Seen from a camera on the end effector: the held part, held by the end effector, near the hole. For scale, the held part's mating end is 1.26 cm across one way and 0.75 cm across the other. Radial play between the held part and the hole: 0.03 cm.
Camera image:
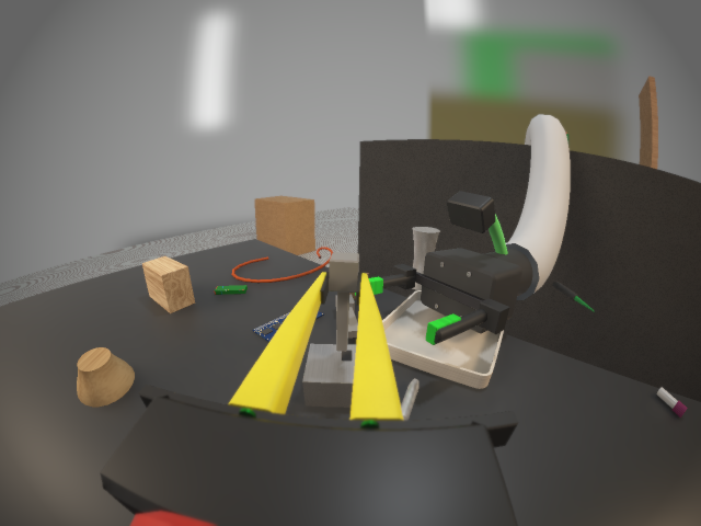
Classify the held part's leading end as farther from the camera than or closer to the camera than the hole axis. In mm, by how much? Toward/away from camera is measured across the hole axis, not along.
Closer, 0.1 mm

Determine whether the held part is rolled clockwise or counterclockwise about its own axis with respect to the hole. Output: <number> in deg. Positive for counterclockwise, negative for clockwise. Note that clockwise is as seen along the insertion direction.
-4

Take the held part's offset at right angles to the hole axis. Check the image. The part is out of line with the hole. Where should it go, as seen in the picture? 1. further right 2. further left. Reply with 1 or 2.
1

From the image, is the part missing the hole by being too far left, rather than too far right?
Yes

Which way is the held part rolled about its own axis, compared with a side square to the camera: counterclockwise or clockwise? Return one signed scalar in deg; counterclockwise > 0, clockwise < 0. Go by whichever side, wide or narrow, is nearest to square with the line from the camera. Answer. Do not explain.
-4
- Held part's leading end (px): (342, 346)
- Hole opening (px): (346, 355)
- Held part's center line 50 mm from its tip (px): (344, 282)
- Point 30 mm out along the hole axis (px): (347, 321)
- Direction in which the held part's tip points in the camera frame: [-0.04, 0.95, 0.32]
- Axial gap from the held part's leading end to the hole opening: 8.6 mm
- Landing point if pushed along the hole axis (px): (342, 355)
